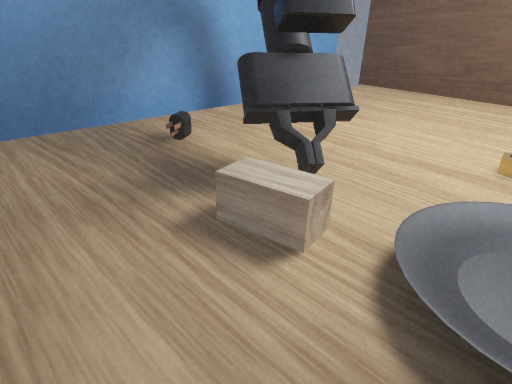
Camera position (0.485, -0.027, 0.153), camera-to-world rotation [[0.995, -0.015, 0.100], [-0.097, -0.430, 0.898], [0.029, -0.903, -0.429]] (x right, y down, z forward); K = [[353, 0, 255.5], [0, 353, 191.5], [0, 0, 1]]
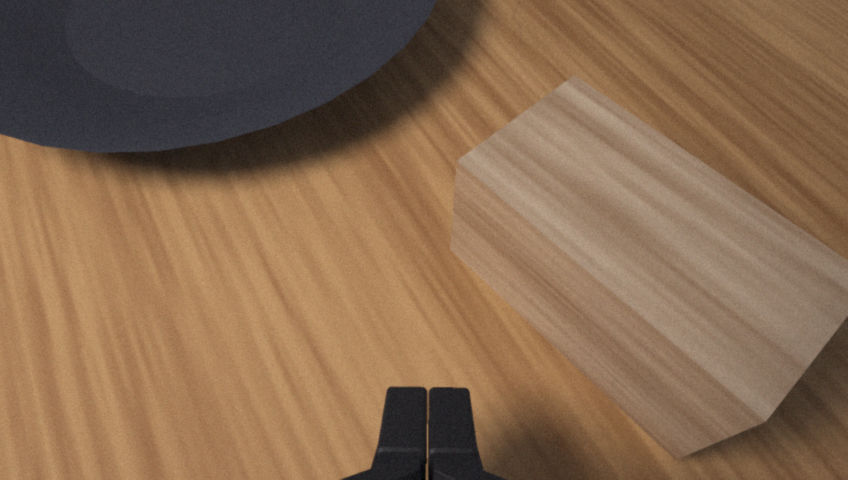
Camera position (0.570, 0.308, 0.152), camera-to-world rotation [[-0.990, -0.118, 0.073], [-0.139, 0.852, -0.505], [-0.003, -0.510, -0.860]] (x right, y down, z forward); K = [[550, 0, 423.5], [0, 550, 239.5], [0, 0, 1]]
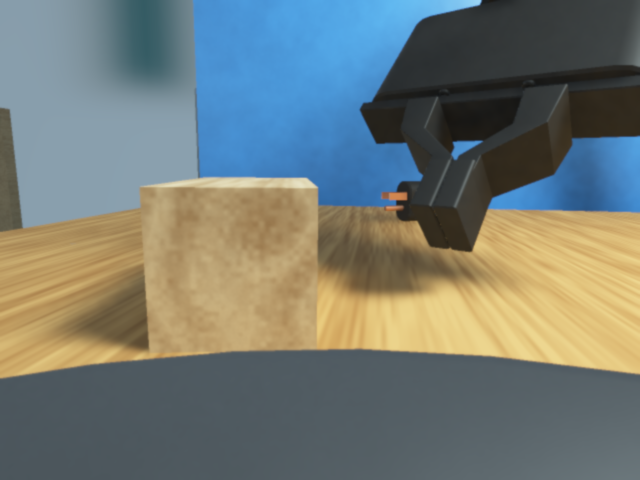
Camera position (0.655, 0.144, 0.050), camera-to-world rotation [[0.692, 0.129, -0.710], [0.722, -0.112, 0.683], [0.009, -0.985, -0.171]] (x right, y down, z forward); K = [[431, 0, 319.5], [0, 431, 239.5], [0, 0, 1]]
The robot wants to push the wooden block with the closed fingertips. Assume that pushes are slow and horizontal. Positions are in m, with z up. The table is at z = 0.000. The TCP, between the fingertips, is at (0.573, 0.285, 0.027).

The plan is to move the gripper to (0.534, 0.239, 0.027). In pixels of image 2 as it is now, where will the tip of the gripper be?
(602, 275)

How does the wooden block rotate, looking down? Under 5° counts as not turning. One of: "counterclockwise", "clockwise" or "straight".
straight

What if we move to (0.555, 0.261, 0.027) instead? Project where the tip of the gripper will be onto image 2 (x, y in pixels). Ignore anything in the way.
(518, 349)

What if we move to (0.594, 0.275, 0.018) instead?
(347, 396)

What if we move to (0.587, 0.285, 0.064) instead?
(342, 386)

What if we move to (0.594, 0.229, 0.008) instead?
(383, 253)

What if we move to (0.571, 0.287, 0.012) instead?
(434, 468)
